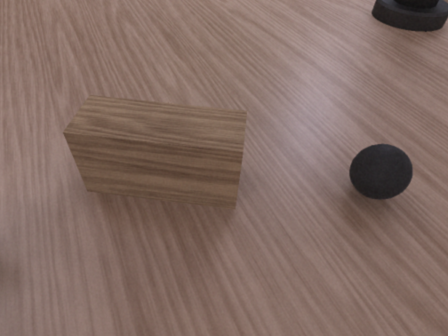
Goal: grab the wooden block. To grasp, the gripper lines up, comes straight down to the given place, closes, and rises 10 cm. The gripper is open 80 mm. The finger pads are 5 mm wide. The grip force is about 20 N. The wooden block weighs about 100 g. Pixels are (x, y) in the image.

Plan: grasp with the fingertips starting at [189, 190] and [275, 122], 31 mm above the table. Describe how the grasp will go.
It slips out as the fingers close.
